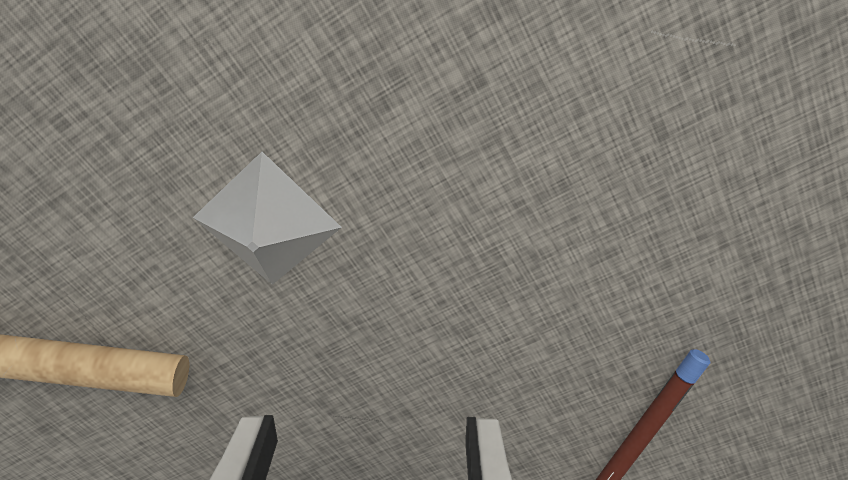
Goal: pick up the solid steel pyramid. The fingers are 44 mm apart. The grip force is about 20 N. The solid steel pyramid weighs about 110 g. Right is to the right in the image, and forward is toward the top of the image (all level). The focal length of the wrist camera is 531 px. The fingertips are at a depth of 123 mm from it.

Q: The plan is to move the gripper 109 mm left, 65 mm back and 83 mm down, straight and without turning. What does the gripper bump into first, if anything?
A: Nothing
